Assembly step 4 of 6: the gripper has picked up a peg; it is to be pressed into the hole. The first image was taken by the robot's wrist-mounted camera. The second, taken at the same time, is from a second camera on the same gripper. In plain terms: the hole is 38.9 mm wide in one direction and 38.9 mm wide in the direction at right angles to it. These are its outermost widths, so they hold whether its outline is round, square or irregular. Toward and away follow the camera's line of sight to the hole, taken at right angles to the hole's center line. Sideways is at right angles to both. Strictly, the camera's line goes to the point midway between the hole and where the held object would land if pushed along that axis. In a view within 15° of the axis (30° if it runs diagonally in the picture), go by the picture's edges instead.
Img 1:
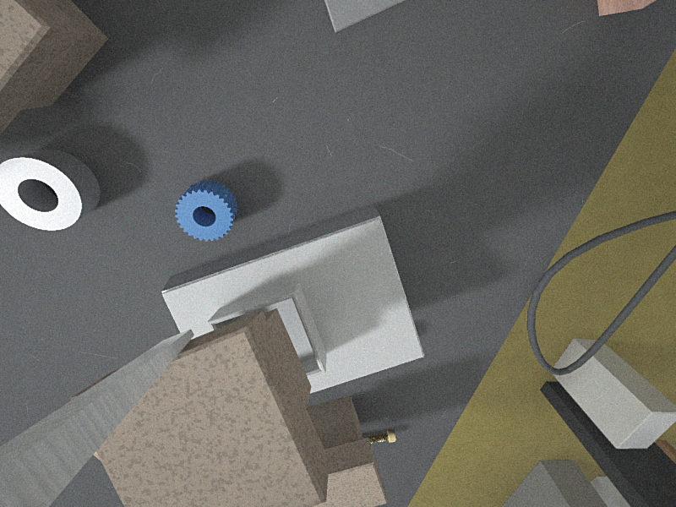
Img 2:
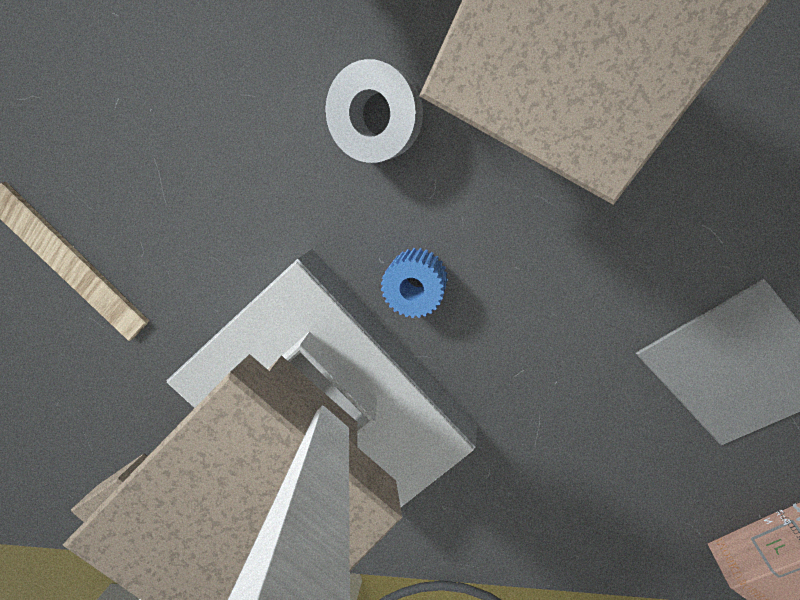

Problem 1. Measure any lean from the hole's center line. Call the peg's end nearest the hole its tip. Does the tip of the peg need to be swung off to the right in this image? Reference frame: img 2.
Yes.

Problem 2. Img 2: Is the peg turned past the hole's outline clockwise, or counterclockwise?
counterclockwise

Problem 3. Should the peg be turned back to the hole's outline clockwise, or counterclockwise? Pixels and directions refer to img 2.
clockwise

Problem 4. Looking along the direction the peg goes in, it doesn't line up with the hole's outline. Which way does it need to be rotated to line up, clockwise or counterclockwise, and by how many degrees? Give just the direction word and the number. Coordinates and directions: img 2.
clockwise 4

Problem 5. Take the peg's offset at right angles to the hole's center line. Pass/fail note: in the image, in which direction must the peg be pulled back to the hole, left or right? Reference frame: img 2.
Right

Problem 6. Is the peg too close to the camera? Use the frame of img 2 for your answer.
Yes.

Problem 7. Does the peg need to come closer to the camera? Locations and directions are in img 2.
No.

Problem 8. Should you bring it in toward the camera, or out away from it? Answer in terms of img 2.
Out away from it

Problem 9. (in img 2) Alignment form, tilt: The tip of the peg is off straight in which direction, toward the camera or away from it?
The tip is off straight by 7° away from the camera.

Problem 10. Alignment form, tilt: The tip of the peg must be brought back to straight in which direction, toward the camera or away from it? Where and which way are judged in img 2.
The tip must be brought back 7° toward the camera.
